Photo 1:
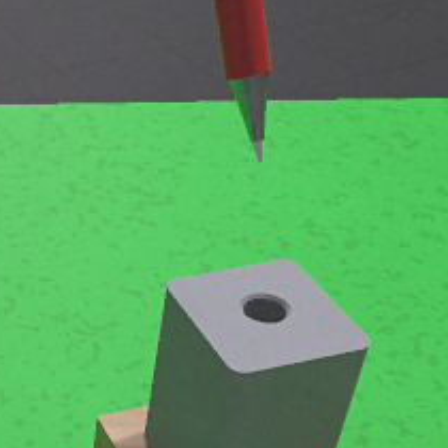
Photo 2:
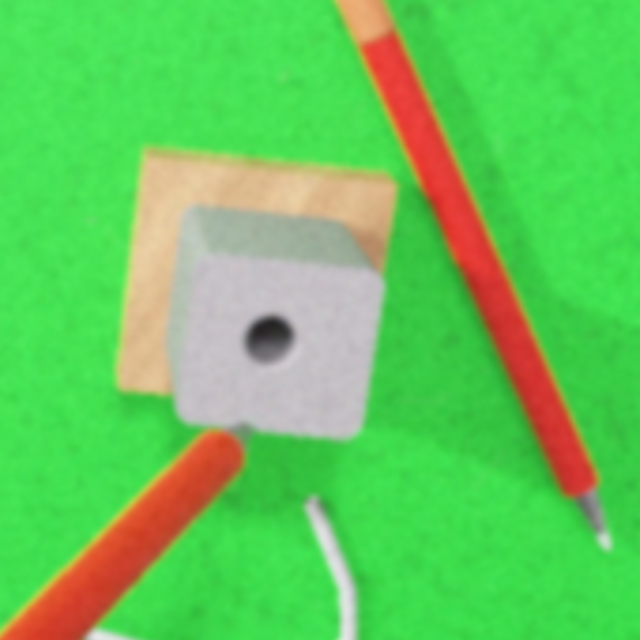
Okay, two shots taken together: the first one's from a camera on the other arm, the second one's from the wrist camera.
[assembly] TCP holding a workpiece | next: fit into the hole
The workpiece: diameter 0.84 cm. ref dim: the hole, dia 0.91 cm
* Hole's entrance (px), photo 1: (265, 307)
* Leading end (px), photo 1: (260, 162)
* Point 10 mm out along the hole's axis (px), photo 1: (274, 266)
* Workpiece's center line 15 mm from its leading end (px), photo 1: (249, 80)
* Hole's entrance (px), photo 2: (271, 342)
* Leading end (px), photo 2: (254, 419)
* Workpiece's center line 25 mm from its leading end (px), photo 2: (198, 477)
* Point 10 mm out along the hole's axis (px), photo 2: (277, 358)
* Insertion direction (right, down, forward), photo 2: [-0.02, -0.28, 0.96]
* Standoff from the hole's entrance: 0.0309 m
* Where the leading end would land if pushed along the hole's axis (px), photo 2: (238, 364)
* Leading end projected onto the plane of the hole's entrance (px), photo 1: (232, 297)

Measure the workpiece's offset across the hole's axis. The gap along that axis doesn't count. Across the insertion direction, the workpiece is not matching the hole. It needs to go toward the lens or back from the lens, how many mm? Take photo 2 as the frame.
Toward the lens, 1.9 mm.

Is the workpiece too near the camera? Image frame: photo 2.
No

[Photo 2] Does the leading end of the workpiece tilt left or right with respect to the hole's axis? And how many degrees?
25° right

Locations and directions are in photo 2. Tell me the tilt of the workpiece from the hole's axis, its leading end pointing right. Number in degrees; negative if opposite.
+25

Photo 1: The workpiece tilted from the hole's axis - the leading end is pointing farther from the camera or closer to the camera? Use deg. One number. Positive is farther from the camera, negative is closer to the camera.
-17

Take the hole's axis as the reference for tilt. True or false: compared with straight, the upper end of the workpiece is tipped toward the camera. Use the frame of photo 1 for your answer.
False

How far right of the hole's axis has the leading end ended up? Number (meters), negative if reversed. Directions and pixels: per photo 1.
-0.0070

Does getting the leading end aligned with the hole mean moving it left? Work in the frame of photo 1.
No
